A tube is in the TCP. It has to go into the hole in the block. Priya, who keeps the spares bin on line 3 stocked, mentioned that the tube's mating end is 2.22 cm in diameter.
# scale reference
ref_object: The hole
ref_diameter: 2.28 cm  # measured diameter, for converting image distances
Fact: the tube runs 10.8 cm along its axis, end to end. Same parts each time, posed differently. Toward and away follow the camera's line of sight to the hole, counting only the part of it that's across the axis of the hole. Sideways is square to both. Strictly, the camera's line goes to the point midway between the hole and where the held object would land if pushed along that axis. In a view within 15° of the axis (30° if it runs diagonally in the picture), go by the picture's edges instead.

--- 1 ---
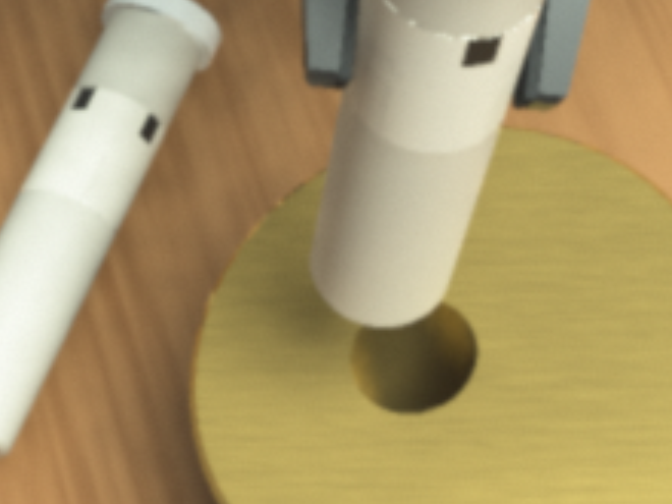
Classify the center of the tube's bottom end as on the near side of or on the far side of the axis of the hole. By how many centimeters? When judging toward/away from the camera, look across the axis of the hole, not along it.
Near side, 0.3 cm
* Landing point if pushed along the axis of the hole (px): (416, 372)
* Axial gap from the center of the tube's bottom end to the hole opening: 4.1 cm

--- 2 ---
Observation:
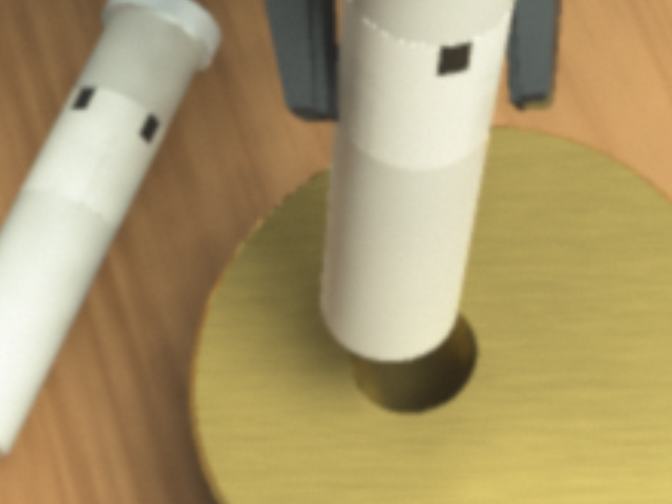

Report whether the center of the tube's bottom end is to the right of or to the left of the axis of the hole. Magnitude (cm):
Left, 0.1 cm

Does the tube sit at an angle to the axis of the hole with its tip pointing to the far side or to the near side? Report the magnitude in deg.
Near side, 2°

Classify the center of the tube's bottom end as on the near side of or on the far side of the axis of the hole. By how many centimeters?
Near side, 0.3 cm
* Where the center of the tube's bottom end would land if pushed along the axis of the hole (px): (412, 372)
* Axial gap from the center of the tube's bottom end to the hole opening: 2.7 cm

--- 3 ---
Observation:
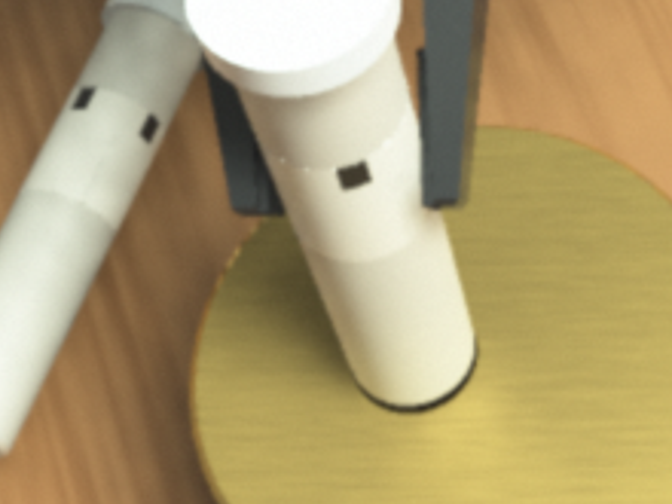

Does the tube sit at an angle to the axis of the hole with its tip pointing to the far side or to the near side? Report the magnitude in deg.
Near side, 1°

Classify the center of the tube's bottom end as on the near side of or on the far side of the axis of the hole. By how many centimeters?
0.0 cm
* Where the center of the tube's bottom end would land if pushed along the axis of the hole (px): (413, 353)
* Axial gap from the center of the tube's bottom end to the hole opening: 0.2 cm

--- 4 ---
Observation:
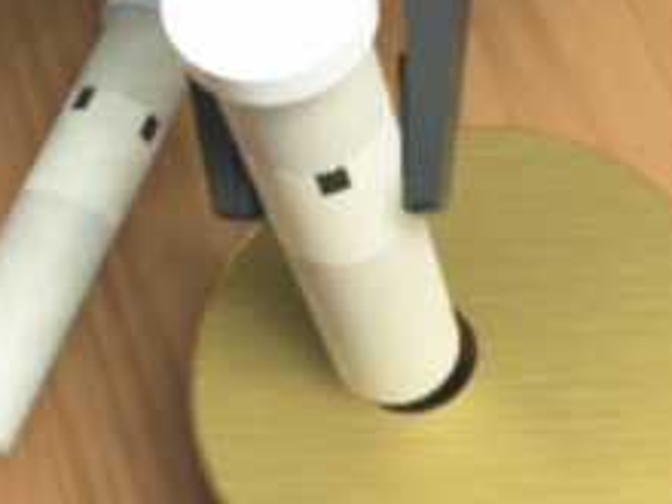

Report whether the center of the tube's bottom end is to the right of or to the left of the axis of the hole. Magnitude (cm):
Left, 0.2 cm

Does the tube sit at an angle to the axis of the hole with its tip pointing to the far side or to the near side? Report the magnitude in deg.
0°

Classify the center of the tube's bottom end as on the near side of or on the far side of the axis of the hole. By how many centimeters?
Far side, 0.2 cm
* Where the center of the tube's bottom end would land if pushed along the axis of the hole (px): (398, 351)
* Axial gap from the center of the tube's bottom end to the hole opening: 0.1 cm

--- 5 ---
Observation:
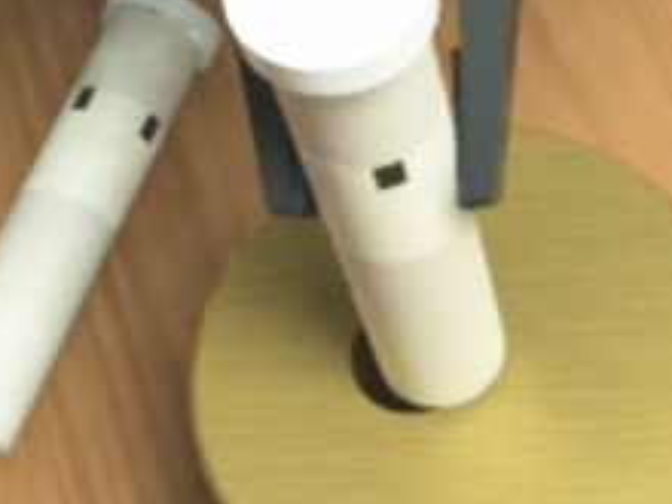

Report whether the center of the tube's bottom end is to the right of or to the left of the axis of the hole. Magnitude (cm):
Right, 0.5 cm

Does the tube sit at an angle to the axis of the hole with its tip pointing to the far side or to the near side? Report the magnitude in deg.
Near side, 1°

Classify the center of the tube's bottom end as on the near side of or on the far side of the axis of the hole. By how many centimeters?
Near side, 0.2 cm
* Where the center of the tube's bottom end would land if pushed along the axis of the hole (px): (444, 356)
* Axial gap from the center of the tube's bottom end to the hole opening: 0.2 cm

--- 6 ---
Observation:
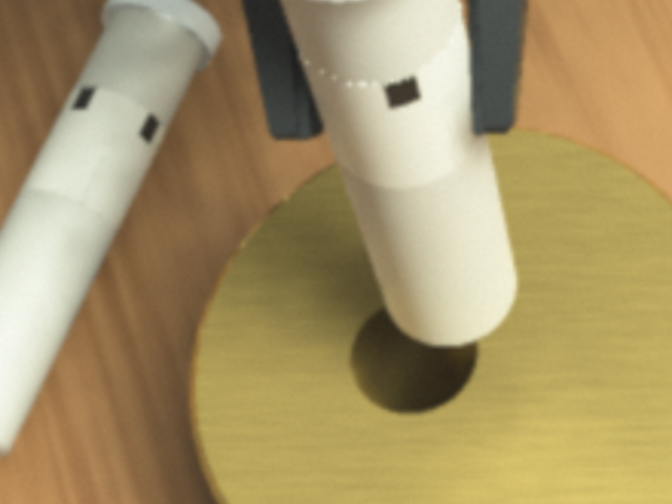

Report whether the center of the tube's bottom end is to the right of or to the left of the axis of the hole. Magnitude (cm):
Right, 0.9 cm

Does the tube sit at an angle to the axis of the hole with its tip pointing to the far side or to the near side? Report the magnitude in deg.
0°
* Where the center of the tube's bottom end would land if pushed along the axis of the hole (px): (465, 340)
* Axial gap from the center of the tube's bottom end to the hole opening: 2.0 cm

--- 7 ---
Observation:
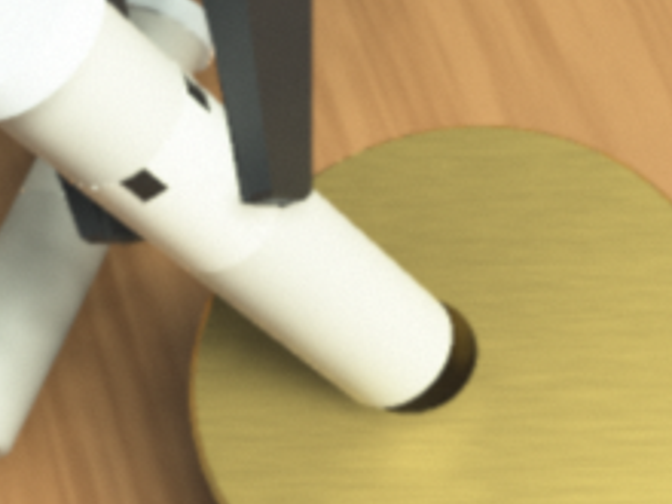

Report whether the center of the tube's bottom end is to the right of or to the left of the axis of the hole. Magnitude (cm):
Left, 0.2 cm

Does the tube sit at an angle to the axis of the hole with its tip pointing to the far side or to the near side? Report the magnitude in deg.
Near side, 9°

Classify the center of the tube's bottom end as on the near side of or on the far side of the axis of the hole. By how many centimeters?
0.0 cm
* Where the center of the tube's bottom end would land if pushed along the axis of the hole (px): (400, 359)
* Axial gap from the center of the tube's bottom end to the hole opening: 0.4 cm

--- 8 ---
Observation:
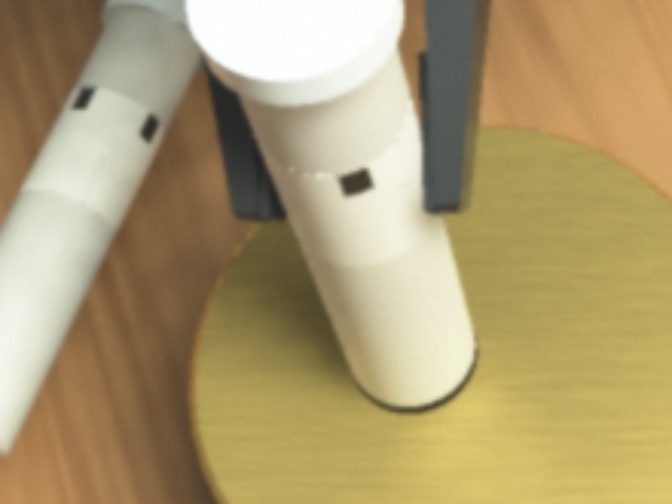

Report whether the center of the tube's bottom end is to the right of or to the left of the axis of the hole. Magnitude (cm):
0.0 cm

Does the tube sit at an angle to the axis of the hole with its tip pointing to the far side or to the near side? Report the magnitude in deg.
0°

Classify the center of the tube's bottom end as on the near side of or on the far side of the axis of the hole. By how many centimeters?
0.0 cm
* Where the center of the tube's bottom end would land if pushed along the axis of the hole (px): (413, 355)
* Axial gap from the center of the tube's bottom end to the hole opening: 0.2 cm
